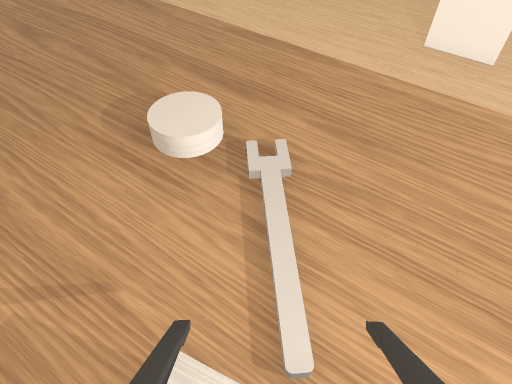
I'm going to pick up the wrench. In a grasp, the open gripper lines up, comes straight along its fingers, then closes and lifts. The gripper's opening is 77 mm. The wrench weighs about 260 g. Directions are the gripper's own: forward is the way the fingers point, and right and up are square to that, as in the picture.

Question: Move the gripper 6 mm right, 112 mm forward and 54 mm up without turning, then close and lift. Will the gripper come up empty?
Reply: Yes

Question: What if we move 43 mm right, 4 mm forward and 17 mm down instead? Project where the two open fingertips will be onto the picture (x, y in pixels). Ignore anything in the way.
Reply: (286, 358) and (457, 359)
